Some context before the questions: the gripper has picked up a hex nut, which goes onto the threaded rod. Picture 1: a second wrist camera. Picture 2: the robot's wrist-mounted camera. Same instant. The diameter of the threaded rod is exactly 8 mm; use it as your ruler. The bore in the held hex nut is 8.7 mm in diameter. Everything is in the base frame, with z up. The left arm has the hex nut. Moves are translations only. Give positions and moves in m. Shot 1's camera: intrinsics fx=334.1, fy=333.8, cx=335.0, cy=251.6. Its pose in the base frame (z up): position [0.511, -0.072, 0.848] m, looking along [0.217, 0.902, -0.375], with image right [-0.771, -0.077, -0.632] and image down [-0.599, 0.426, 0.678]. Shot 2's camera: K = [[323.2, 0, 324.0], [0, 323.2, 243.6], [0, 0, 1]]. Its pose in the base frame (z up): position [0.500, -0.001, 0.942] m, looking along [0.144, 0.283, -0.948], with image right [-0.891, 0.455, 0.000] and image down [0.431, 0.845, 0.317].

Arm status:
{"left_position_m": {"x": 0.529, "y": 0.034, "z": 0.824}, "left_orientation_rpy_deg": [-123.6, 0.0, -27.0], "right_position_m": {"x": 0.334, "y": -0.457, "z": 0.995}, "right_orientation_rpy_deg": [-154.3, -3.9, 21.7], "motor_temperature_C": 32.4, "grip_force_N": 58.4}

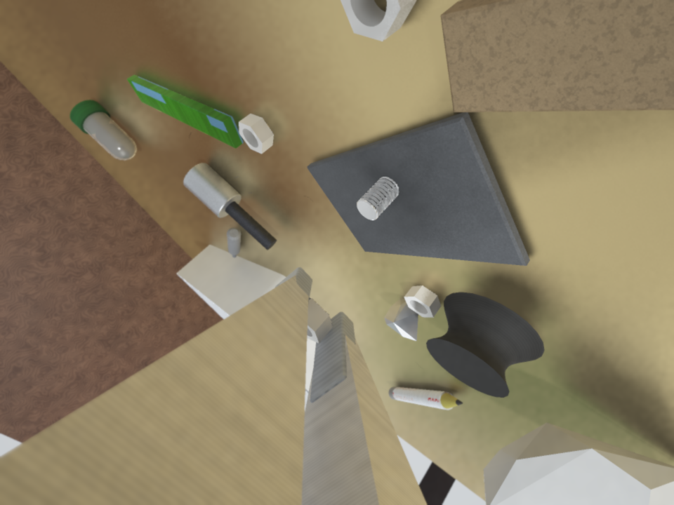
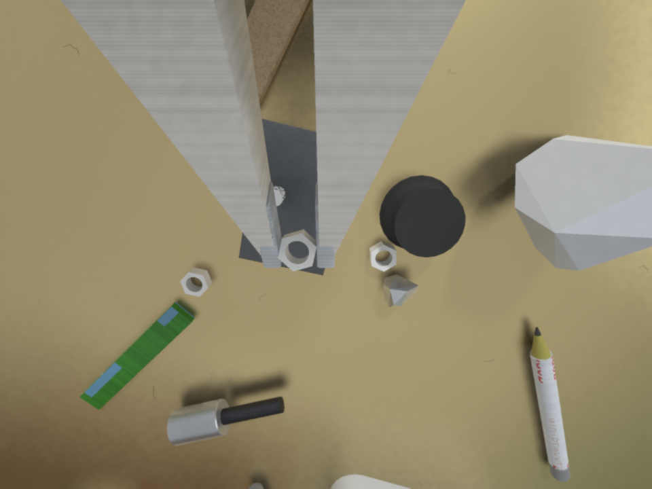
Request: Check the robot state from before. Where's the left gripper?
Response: {"x": 0.529, "y": 0.034, "z": 0.824}

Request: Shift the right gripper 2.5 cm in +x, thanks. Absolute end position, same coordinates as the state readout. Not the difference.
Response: {"x": 0.359, "y": -0.457, "z": 0.995}
